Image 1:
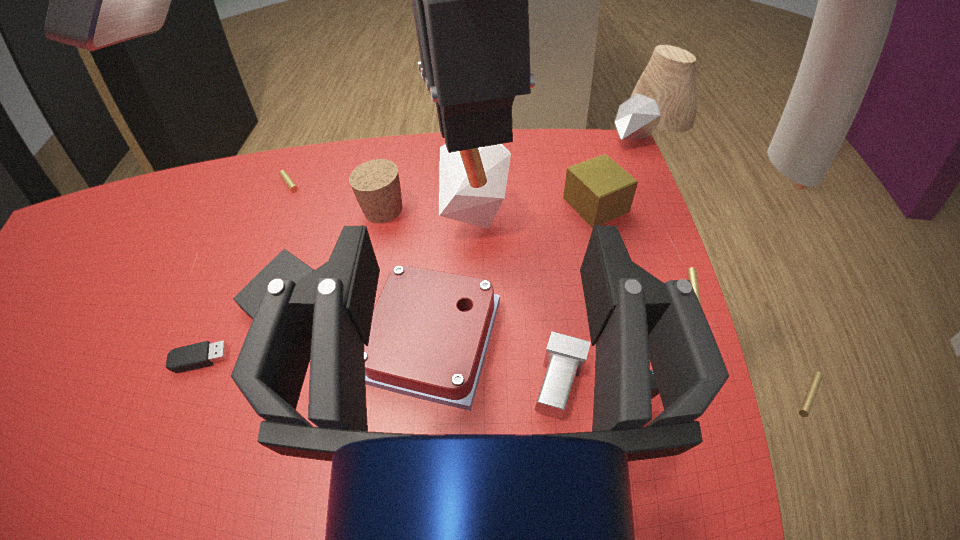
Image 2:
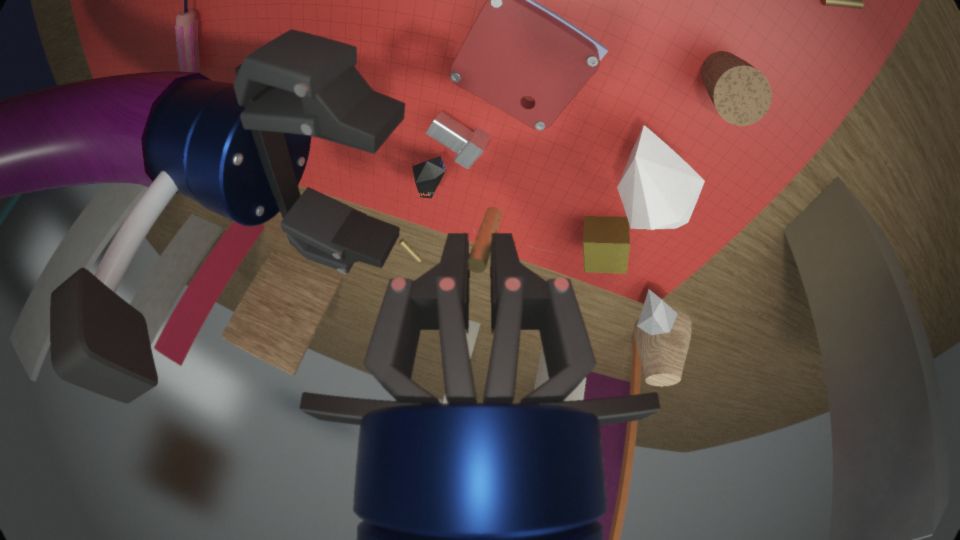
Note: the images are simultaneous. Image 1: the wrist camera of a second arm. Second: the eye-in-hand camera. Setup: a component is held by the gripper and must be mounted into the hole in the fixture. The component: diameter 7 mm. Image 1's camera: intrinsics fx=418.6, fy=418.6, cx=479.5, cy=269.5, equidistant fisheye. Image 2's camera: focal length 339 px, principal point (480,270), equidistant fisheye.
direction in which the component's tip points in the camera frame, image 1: [0.21, 0.59, 0.78]

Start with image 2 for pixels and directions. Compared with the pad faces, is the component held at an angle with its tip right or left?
right
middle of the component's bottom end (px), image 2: (493,213)
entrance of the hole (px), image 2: (527,103)
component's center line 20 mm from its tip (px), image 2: (483,243)
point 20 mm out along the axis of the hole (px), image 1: (461,282)
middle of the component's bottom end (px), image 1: (478,181)
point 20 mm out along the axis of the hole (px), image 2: (522,118)
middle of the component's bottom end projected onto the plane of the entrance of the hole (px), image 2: (524,119)
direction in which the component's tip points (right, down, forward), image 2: [0.22, -0.68, 0.70]

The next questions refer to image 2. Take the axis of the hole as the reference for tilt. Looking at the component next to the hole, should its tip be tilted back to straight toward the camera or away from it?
Its tip should be tilted back toward the camera.

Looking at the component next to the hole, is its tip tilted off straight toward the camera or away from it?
Its tip is tilted off away from the camera.

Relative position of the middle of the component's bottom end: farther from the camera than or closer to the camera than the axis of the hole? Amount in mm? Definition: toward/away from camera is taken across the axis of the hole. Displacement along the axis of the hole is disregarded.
11.4 mm farther

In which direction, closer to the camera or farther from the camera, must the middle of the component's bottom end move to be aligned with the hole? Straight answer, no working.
closer
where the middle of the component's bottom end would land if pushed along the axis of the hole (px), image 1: (485,301)
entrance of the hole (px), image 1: (464,304)
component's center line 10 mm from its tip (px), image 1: (472,162)

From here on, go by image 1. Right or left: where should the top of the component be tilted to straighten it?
right

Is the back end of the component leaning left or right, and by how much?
Left, 10°
